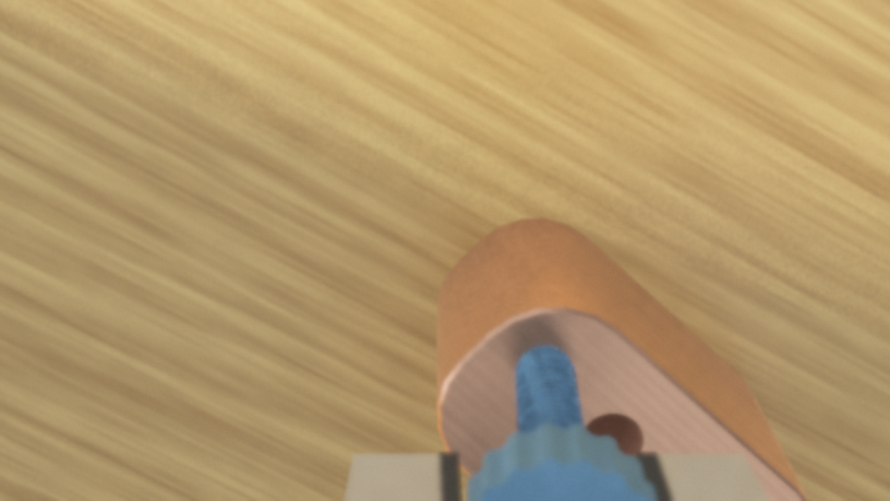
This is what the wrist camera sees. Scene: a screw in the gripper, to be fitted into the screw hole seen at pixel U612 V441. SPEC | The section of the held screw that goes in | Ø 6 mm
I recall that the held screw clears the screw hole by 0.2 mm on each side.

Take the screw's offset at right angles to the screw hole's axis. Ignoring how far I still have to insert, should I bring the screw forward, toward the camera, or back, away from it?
I should bring it back.
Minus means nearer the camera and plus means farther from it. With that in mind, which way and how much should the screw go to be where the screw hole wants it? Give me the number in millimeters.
+9.3 mm
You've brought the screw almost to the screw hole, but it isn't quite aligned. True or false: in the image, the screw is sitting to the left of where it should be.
True
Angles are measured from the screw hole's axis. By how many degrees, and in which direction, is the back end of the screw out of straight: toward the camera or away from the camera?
8°, toward the camera
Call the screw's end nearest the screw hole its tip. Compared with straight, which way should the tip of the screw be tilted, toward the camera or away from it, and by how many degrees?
Toward the camera, 8°
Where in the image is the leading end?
(545, 373)
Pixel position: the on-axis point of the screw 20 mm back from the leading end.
(554, 468)
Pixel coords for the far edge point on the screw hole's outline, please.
(618, 468)
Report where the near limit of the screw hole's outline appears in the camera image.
(605, 413)
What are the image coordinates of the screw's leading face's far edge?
(551, 400)
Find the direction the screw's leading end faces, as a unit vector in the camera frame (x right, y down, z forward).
[0.07, -0.13, 0.99]
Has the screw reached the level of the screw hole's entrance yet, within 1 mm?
yes
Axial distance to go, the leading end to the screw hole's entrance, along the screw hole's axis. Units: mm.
0.5 mm
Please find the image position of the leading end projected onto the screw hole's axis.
(612, 444)
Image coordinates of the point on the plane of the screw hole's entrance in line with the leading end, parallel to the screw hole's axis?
(544, 370)
